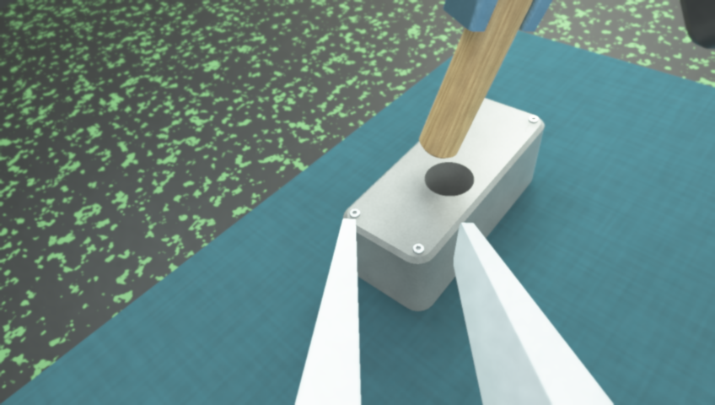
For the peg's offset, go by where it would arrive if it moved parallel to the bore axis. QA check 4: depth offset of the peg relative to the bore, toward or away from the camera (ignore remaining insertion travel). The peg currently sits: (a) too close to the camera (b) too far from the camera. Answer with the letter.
b

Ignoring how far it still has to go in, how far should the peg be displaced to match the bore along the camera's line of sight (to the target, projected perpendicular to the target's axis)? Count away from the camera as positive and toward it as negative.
-6.4 mm

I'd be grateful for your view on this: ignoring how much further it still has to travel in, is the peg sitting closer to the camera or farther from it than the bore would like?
farther

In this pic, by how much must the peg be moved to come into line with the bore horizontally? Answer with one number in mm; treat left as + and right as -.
-5.4 mm

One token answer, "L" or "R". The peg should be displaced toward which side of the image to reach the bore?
R

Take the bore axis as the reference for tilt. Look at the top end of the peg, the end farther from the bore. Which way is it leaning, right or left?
Right

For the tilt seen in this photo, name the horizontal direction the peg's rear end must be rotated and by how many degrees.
Left, 19°

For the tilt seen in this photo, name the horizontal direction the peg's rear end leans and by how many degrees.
Right, 19°

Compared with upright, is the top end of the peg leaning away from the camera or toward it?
away
